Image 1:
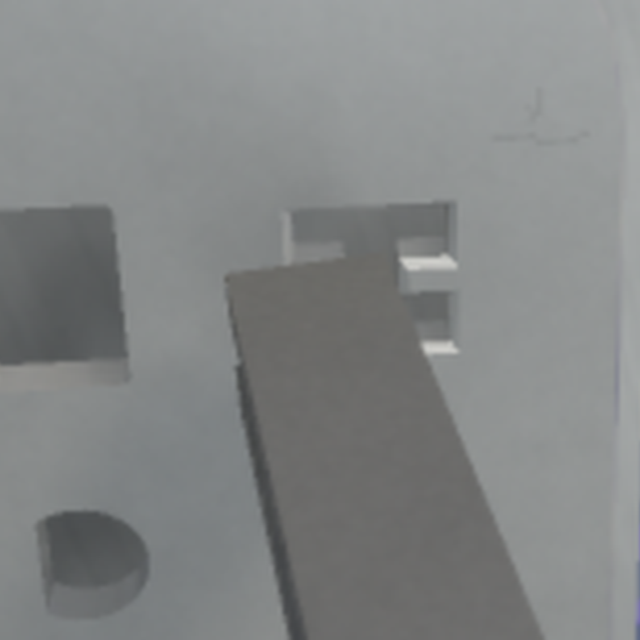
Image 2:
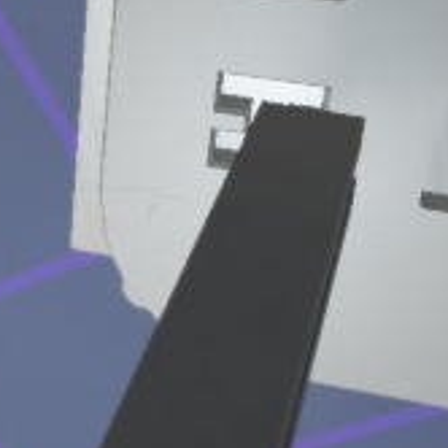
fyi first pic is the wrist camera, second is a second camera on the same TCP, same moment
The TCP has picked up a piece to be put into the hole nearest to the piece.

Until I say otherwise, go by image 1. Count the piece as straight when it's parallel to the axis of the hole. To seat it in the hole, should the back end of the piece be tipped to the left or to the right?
left
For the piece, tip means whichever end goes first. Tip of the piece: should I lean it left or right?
Right.
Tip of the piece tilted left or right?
Left
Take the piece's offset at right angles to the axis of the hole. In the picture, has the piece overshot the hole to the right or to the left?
It has overshot to the left.
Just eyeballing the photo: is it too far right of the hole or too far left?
It's too far left.
